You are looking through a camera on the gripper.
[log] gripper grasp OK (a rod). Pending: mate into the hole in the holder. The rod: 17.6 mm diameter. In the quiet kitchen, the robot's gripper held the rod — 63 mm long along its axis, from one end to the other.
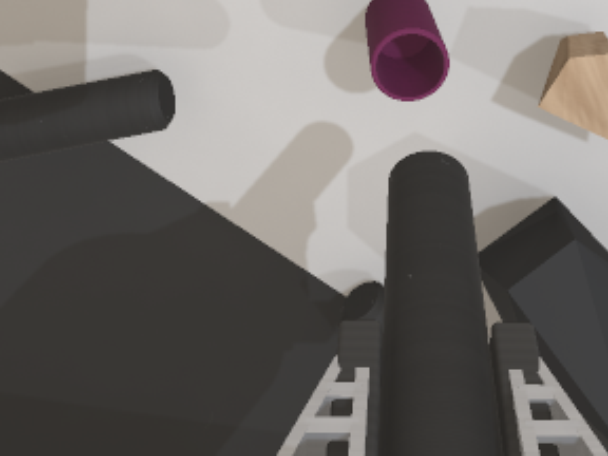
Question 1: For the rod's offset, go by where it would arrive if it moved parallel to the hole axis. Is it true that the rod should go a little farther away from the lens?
No
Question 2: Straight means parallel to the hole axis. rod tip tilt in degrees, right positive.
8
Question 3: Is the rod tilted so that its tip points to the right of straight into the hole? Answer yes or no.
yes
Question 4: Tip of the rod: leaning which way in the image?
Right
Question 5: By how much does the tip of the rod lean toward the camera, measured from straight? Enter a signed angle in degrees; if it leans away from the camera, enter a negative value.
6°
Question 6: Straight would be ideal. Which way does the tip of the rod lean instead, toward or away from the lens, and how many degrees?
Toward the lens, 6°
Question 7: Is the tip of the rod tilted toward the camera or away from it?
toward
